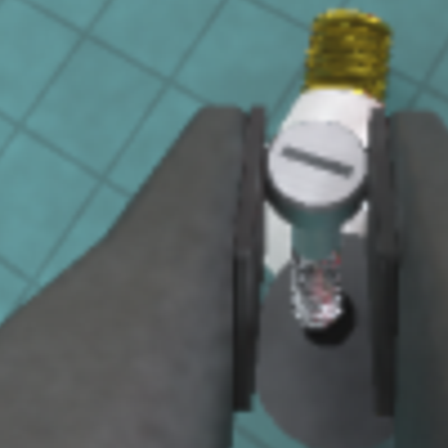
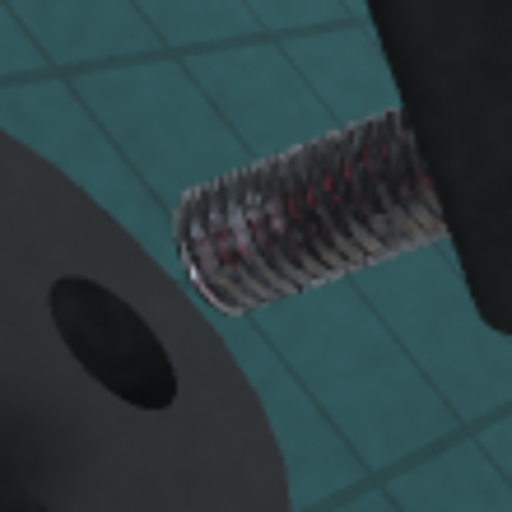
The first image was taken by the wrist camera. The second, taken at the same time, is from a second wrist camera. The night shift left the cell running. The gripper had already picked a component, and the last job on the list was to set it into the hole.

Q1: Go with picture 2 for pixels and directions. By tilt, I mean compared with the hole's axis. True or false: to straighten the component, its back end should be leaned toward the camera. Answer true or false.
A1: false
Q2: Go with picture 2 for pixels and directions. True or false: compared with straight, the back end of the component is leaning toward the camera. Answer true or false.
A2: true
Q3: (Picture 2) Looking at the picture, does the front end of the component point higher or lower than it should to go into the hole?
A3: higher
